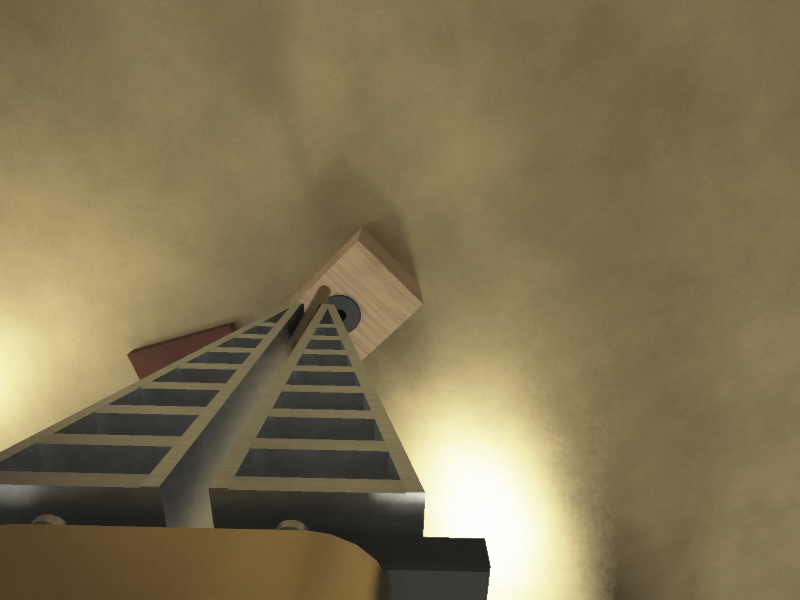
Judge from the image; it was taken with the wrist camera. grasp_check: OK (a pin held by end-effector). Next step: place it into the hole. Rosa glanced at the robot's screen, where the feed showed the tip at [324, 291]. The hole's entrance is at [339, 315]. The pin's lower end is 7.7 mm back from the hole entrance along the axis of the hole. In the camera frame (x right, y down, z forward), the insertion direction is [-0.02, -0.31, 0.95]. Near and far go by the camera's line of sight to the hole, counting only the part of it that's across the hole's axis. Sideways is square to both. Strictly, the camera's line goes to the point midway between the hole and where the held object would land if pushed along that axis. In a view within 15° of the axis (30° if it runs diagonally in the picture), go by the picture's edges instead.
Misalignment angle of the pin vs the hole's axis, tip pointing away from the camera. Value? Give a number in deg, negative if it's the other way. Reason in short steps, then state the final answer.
Tip at [324, 291]
30 mm back along its center line: [310, 318]
If it were straight, that would be at [313, 316]
The difference has a component of 2.8 px away from the camera
At about 2.64 px/mm, that's 2.8 / 2.64 = 1.1 mm
Its tail end leans asin(1.1 / 30) = 2° that way, so its tip points toward the camera
Answer: -2
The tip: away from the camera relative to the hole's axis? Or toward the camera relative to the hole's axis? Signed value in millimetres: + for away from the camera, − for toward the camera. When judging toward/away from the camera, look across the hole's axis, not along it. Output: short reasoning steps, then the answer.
Tip at [324, 291], hole at [339, 315]
Gap along the axis ≈ 7.7 mm
Pushed straight in, it lands at [326, 286]
Its miss has a component of 23.2 px toward the camera
Scale that way ≈ 2.18 px/mm
Offset = 23.2 / 2.18 = 10.6 mm
Answer: -10.6
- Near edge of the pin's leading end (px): [326, 285]
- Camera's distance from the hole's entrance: 20.8 cm
